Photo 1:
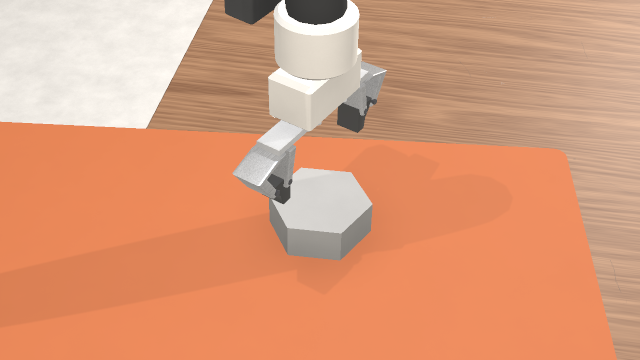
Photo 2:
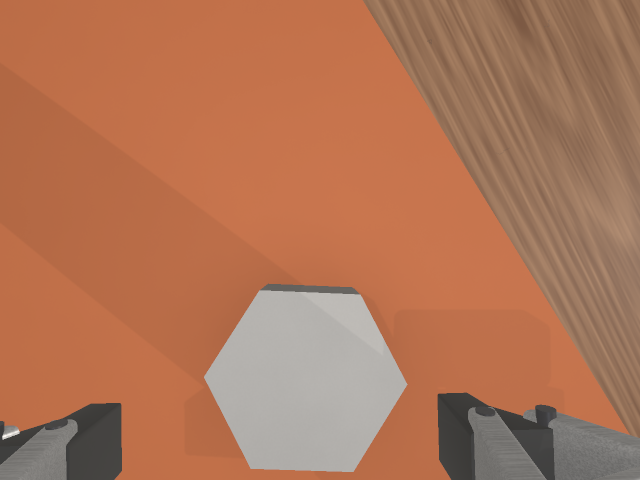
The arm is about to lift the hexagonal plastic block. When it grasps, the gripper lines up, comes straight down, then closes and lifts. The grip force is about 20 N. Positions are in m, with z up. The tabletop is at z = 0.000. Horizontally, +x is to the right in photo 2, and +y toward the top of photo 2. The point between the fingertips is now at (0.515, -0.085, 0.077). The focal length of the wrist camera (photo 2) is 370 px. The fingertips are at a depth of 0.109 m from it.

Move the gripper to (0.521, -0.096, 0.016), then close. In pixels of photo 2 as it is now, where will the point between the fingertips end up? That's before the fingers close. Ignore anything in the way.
(305, 391)

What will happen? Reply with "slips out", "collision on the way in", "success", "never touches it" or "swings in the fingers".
success

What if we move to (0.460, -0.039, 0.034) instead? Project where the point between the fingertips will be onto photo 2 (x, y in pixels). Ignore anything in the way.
(156, 269)

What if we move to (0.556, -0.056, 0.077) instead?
(420, 332)

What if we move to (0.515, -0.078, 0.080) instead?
(280, 413)
